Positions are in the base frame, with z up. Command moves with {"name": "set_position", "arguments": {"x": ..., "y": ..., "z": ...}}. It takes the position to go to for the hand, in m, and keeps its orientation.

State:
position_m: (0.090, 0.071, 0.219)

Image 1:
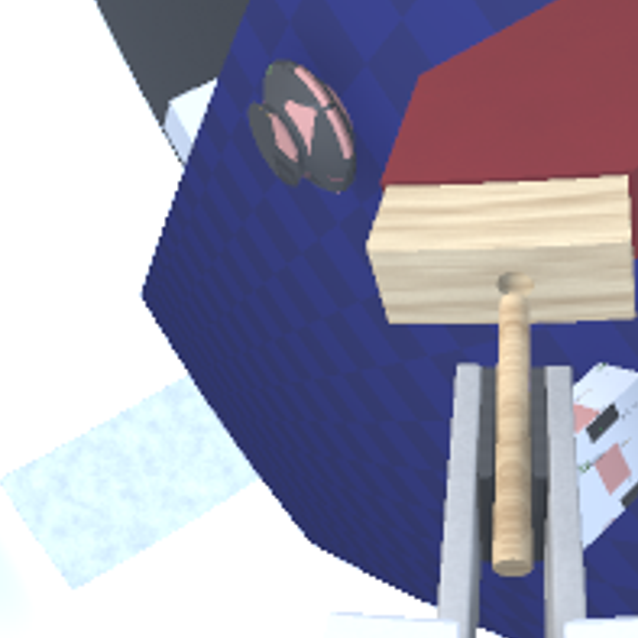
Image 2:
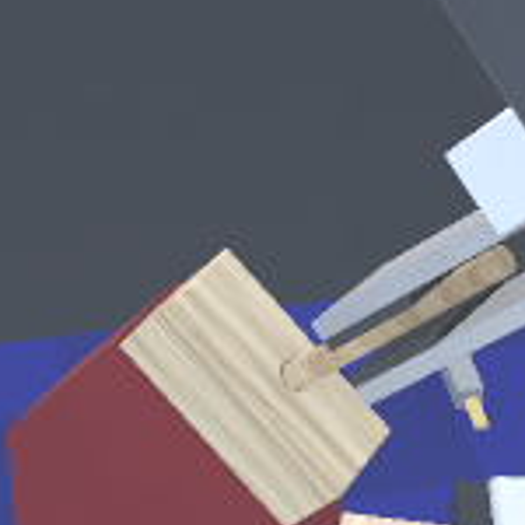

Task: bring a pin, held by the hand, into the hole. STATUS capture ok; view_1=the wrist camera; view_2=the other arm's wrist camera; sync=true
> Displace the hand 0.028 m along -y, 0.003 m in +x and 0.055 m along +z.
{"name": "set_position", "arguments": {"x": 0.093, "y": 0.043, "z": 0.274}}
